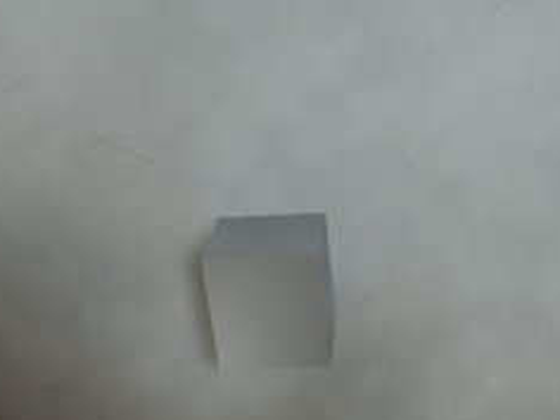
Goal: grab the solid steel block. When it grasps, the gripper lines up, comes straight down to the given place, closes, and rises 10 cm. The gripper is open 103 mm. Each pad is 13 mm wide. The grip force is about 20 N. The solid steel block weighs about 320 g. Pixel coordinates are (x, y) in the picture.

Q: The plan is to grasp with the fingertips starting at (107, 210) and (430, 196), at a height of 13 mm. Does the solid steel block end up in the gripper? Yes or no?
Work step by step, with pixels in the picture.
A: Way in: clear.
Between the pads: nothing. They close 5 mm to the side of it.
Answer: No
